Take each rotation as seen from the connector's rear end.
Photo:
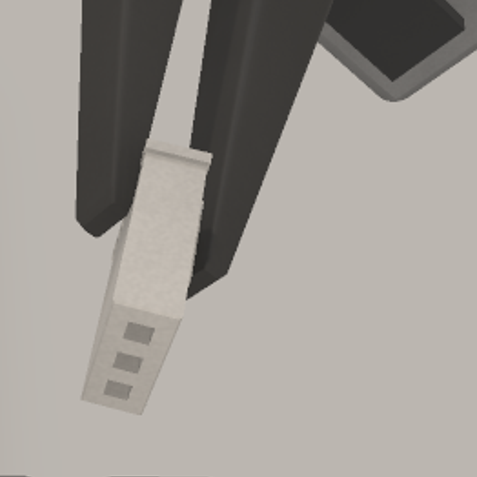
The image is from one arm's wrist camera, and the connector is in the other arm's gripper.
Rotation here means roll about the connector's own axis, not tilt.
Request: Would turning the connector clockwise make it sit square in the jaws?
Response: no
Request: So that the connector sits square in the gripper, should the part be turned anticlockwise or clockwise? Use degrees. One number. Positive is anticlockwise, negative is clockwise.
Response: 28
